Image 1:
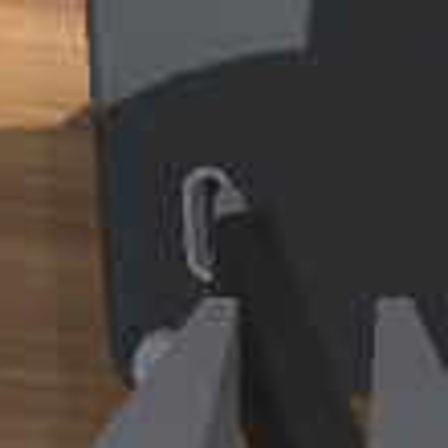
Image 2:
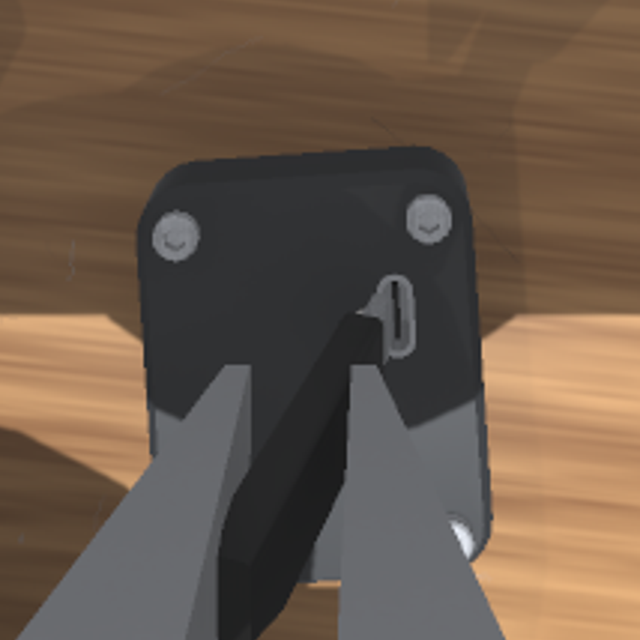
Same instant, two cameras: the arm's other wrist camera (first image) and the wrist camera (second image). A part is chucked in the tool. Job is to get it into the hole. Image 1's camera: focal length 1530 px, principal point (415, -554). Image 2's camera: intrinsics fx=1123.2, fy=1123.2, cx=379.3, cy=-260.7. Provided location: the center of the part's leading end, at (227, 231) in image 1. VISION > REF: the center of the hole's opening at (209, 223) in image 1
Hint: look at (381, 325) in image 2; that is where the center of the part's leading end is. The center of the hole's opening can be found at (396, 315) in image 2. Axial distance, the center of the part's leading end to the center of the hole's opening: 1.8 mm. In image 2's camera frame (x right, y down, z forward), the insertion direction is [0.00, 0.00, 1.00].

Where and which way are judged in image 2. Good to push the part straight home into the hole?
No. Tilt the part's rear end 16 deg right, pivoting on its tip. Twist it 4 deg counterclockwise, as seen from its rear end. Move the part 2 mm right. Then guide it straight in.
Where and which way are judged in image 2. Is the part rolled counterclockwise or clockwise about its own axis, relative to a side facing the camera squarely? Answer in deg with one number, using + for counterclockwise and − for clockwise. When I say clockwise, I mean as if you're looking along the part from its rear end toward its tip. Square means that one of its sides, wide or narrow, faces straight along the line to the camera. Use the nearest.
+27
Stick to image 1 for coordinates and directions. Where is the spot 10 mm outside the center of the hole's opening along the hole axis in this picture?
(193, 284)
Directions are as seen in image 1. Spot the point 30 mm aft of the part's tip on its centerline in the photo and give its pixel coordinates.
(298, 431)
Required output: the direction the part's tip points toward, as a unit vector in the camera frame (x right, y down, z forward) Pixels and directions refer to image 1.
[-0.28, 0.02, 0.96]
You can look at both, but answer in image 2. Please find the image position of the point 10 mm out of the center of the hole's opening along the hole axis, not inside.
(397, 360)
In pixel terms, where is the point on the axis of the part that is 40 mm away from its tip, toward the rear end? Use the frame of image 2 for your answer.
(252, 562)
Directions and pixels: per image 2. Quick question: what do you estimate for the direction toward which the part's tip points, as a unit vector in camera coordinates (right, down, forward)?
[0.28, -0.02, 0.96]
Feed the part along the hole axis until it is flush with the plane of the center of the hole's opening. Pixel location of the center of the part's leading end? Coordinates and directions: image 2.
(381, 317)
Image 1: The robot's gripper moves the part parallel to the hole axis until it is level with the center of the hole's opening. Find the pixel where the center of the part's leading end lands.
(230, 221)
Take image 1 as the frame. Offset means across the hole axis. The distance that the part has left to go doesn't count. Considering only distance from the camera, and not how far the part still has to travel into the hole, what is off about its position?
It is too close to the camera
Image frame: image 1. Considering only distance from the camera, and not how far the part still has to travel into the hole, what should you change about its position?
Move it farther from the camera
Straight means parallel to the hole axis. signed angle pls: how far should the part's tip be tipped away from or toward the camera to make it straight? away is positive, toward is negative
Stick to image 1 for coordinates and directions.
-5°
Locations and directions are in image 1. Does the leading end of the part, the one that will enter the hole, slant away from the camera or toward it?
away
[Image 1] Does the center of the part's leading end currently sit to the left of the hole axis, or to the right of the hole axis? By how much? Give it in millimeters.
right, 2 mm
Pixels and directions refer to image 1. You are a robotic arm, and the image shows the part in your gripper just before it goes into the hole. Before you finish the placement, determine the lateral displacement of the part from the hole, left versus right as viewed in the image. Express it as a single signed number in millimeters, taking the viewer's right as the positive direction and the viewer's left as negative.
+2 mm
